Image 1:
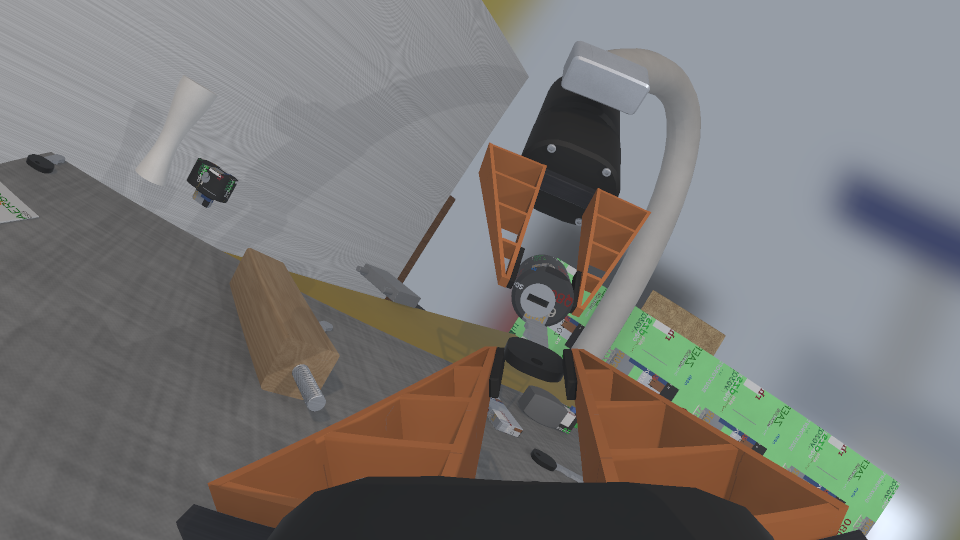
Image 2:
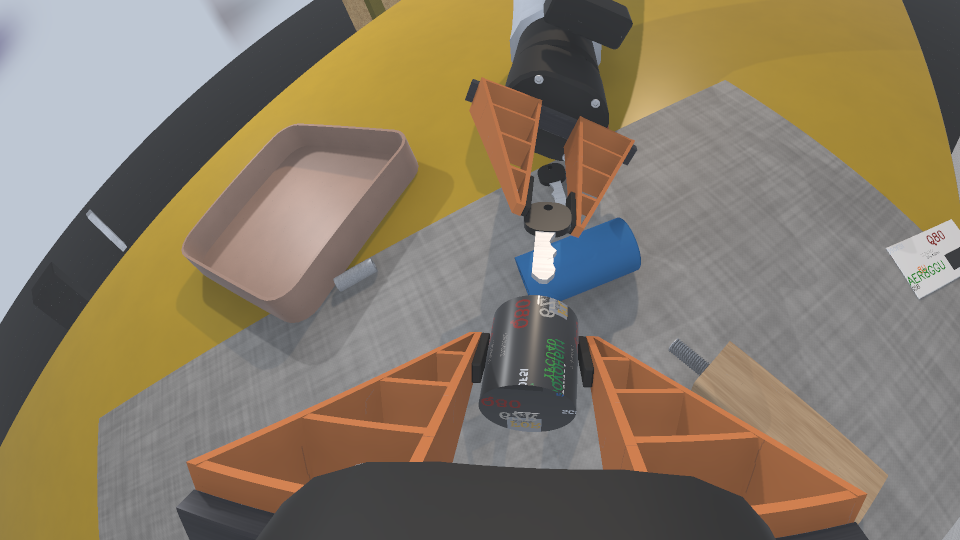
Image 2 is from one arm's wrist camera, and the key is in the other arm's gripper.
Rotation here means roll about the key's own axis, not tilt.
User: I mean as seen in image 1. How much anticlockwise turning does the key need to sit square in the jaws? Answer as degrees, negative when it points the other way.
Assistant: 22
